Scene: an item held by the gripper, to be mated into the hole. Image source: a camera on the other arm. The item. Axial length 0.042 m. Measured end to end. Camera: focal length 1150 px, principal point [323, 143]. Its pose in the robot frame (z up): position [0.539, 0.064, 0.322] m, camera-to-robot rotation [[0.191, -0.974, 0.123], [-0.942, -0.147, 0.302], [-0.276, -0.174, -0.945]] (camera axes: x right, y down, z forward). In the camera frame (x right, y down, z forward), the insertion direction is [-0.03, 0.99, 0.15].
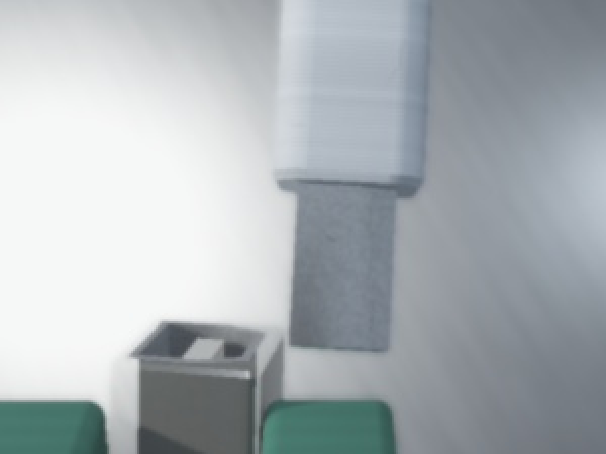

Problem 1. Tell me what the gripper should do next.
Tilt the item's back end 2 deg to the left and 18 deg nearer to the camera, pivoting on its tip. Turn it 7 deg clockwise, as seen from its back end. Shift the item 10.4 mm to the left and 5.4 mm further from the camera. Then push it straight in.
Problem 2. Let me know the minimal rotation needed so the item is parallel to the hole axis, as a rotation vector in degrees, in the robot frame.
[3, -18, -4]
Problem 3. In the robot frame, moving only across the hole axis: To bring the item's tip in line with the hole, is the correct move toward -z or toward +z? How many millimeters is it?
1.5 mm -z
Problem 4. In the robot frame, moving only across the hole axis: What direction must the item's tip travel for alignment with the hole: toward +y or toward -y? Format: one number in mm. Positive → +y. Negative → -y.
11.6
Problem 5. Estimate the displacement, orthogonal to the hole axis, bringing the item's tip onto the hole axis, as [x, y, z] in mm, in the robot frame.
[-0.4, 11.6, -1.5]
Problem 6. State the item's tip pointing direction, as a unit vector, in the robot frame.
[-0.99, -0.14, 0.00]
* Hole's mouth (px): [201, 342]
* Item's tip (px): [338, 350]
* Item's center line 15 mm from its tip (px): [349, 150]
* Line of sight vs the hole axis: 72 deg
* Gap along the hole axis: 1.3 mm
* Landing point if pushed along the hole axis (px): [337, 367]
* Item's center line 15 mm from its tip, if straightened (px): [344, 149]
